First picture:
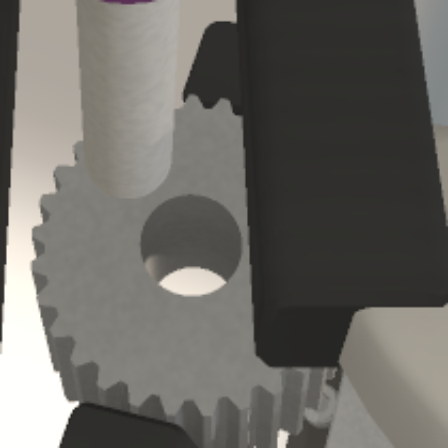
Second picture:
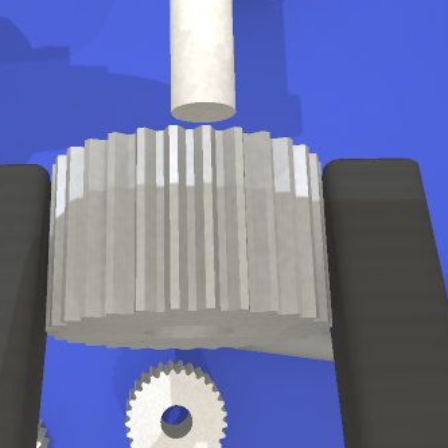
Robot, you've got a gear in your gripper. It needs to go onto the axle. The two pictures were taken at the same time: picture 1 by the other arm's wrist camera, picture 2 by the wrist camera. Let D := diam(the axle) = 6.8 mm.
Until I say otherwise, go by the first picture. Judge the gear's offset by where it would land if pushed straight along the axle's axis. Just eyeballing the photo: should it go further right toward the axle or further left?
It should go further left.
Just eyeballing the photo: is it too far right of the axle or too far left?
It's too far right.
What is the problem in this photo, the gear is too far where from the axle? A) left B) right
B
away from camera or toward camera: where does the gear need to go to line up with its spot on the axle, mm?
away from camera, 3.5 mm
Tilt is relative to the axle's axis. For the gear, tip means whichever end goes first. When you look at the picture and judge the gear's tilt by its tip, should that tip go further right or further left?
The tip should go further right.
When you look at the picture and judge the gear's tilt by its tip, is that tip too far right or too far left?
The tip is too far left.
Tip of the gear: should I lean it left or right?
Right.
